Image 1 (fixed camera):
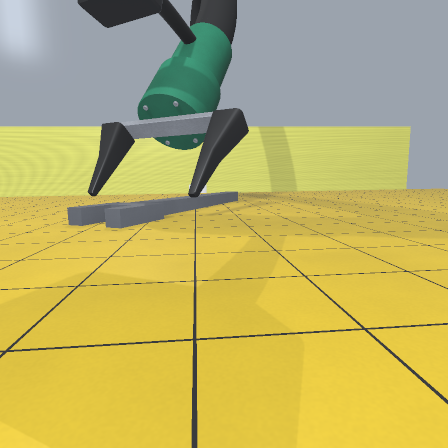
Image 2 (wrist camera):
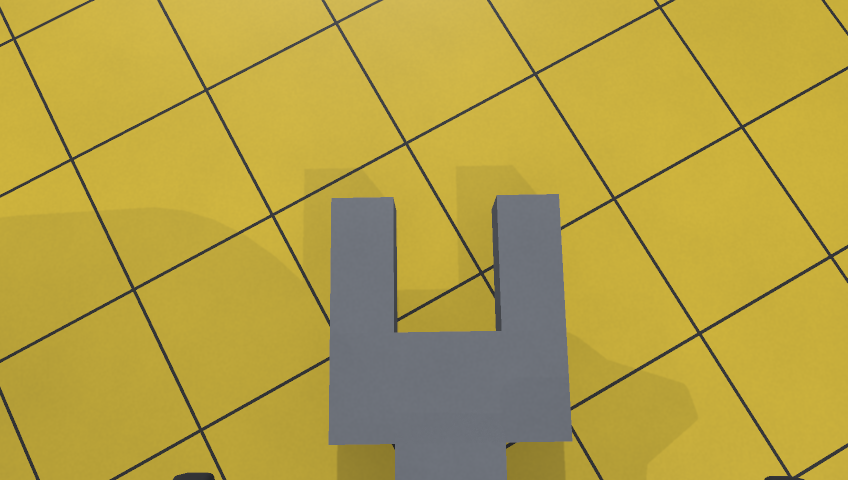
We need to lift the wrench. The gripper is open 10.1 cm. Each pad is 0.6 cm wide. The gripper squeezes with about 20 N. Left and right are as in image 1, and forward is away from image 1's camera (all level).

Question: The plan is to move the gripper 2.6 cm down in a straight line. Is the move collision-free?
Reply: No
